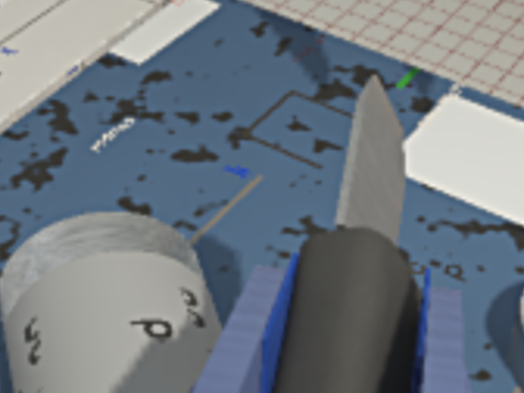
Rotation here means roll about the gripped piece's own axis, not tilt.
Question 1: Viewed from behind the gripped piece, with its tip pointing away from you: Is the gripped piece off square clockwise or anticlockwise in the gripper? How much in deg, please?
Anticlockwise, 25°
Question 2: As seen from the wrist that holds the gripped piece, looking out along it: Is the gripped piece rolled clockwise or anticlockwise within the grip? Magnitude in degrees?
Anticlockwise, 25°
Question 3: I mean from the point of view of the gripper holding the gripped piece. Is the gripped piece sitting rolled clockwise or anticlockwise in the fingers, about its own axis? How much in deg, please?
Anticlockwise, 25°
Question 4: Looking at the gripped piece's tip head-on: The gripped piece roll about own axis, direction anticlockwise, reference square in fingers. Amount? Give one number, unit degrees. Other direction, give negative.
-25
